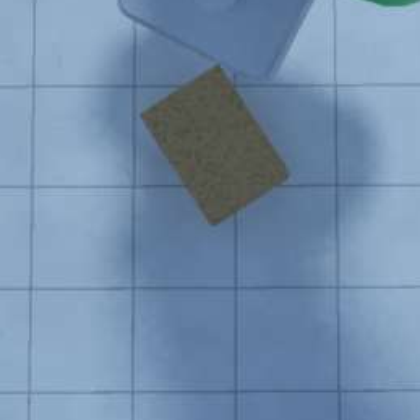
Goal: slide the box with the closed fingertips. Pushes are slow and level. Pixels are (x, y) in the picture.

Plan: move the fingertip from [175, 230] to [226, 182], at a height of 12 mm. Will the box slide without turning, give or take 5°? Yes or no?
No
